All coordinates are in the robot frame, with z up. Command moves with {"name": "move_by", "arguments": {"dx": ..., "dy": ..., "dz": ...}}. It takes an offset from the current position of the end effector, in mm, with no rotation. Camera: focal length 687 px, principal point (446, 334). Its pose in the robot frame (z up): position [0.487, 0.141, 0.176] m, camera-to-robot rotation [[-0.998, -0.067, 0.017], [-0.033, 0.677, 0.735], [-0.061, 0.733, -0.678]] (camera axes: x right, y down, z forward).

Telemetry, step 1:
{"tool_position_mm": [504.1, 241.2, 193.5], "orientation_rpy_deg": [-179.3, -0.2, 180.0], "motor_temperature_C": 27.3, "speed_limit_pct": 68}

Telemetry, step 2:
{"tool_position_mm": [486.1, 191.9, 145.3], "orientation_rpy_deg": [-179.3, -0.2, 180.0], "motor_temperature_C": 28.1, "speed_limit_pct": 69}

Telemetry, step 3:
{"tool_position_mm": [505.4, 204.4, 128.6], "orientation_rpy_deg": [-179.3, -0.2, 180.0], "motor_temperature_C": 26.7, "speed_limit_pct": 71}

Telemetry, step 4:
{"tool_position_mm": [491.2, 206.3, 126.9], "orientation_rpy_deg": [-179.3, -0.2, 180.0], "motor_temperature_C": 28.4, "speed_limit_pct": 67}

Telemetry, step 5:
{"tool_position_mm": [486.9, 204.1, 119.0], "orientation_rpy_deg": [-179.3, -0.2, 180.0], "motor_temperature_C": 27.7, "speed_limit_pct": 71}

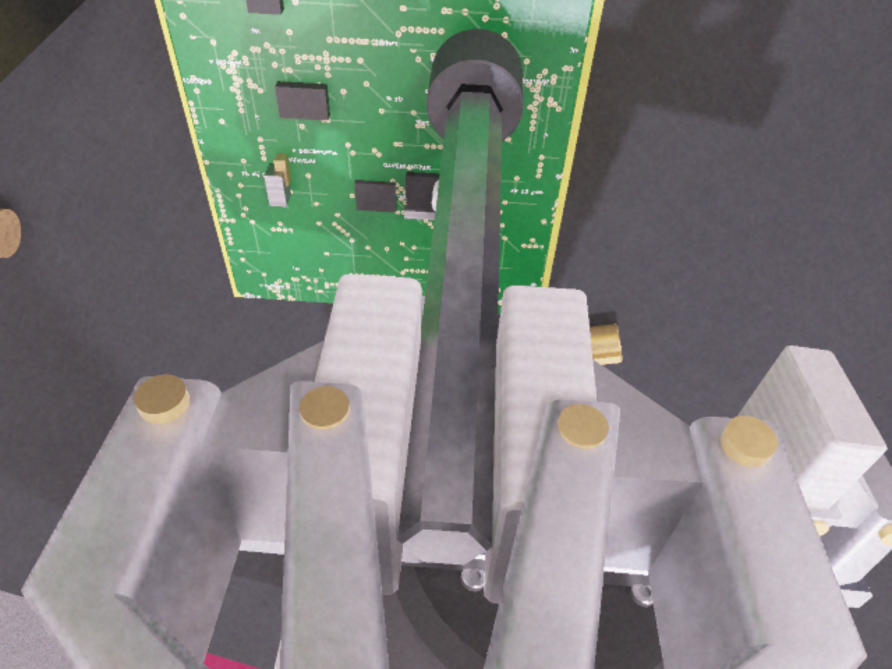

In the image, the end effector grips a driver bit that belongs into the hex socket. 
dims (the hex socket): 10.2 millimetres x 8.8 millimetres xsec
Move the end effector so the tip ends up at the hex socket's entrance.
{"name": "move_by", "arguments": {"dx": 0.1, "dy": 0.1, "dz": -1.9}}
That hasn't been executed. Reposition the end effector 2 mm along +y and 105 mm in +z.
{"name": "move_by", "arguments": {"dx": 0.0, "dy": 2.0, "dz": 105.0}}
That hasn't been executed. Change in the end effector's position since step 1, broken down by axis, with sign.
[-17.2, -37.1, -74.5]
